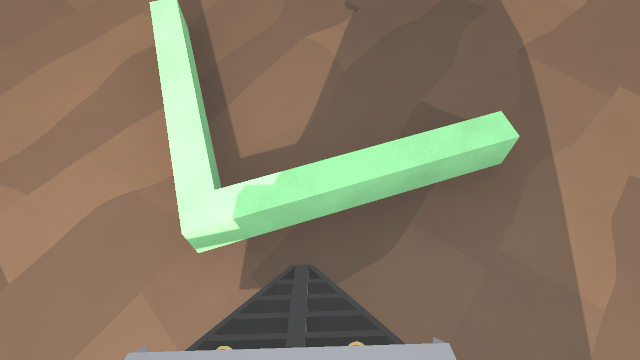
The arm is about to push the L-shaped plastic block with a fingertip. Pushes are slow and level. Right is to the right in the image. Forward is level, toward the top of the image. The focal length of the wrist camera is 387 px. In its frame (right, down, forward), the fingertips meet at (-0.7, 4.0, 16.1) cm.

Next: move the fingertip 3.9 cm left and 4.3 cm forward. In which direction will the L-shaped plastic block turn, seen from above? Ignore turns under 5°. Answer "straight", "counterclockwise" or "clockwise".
clockwise

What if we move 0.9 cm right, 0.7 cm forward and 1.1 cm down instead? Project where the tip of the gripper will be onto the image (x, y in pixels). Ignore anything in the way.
(325, 267)
